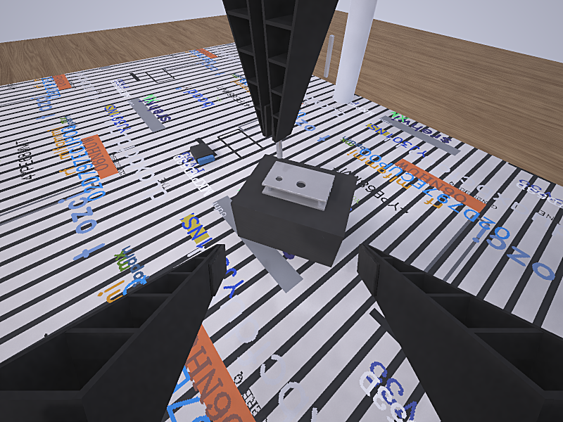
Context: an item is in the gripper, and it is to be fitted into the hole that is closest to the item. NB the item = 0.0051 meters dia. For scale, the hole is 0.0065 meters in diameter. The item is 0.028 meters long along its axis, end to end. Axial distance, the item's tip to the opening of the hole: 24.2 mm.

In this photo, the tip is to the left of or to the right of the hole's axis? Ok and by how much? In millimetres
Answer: 0 mm

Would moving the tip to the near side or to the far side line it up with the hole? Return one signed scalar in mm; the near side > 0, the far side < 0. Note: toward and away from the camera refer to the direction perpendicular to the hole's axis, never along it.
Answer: 0
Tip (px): [279, 157]
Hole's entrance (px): [279, 178]
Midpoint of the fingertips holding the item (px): [276, 134]
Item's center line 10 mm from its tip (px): [279, 147]
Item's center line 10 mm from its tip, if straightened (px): [280, 147]
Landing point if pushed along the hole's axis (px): [279, 178]
